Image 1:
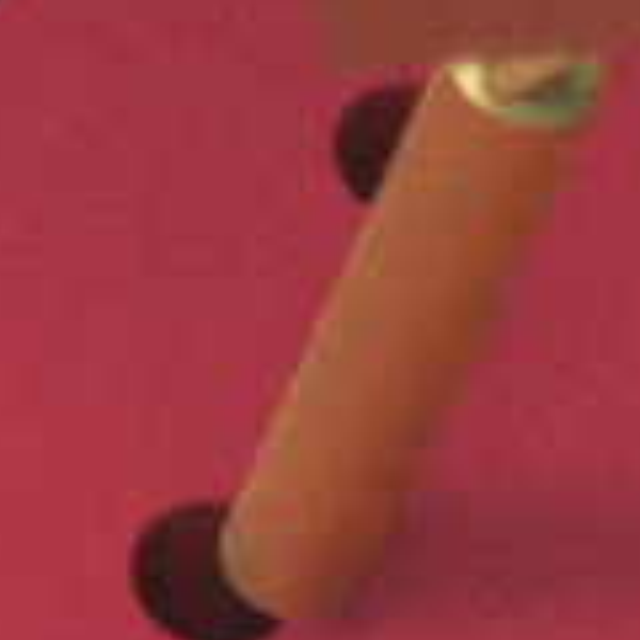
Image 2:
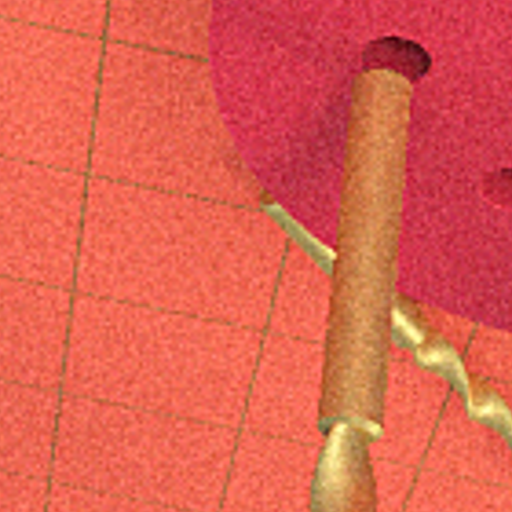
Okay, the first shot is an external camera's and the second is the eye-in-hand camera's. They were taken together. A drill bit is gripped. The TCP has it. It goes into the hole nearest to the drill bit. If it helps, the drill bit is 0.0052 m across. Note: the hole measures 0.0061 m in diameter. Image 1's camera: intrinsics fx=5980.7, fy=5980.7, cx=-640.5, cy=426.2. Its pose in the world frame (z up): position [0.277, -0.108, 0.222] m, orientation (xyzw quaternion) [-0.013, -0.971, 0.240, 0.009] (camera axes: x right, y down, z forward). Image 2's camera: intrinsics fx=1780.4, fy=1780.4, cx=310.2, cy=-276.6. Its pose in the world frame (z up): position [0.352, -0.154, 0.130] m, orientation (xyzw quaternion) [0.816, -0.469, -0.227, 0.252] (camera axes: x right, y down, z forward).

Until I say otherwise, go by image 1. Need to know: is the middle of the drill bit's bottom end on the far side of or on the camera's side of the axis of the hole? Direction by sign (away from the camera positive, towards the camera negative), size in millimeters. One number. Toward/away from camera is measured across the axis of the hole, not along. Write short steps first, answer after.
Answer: Image 1: leading end at (286, 566), hole at (216, 573)
Image 2: leading end at (382, 80), hole at (396, 61)
Let g be the gap along the axis, d the offset away from image 1's camera, and s the offset to the right in image 1
s ≈ 2.3 mm
In image 1 it looks 1.0 mm out along the axis: 0.47 g + 0.88 d - 0.01 s = 1.0
In image 2 it looks 1.8 mm out along the axis: 0.76 g + 0.46 d + 0.45 s = 1.8
Solving: g = 0.4 mm, d = 0.9 mm
Final answer: 0.9

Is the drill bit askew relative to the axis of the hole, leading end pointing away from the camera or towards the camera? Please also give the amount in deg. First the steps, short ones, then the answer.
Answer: If it were straight, the drill bit would be seen about 28° from end-on
It's seen about 35° from end-on
Its tail end leans 35 - 28 = 7° away from the camera, so its leading end points towards the camera
Final answer: 7° towards

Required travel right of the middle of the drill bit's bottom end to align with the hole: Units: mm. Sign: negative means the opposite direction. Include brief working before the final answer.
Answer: Leading end at (286, 566), hole at (216, 573)
Gap along the axis ≈ 0.4 mm
Pushed straight in, it lands at (285, 571)
Its miss has a component of 64.3 px right
Scale that way ≈ 27.69 px/mm
Offset = 64.3 / 27.69 = 2.3 mm
Final answer: -2.3

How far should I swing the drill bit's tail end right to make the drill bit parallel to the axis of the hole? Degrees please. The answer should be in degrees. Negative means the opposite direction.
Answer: -4

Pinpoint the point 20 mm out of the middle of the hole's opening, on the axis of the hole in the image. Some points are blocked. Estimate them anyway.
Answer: (299, 308)

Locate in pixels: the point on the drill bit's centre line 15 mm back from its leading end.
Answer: (395, 338)

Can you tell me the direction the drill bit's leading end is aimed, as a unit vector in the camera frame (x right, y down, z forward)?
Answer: [-0.12, 0.54, 0.83]

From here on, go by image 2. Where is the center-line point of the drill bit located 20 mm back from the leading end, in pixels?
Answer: (362, 293)

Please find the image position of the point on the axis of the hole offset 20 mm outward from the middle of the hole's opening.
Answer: (371, 255)

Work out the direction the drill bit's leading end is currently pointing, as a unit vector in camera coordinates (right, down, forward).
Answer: [0.11, -0.73, 0.68]

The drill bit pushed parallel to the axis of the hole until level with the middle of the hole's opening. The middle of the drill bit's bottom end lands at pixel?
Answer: (382, 76)

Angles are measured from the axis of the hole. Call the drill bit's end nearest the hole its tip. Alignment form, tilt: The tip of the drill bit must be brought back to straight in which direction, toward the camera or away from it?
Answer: The tip must be brought back 8° away from the camera.

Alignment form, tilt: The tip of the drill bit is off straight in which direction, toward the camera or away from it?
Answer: The tip is off straight by 8° toward the camera.

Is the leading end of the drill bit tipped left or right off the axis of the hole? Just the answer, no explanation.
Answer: left
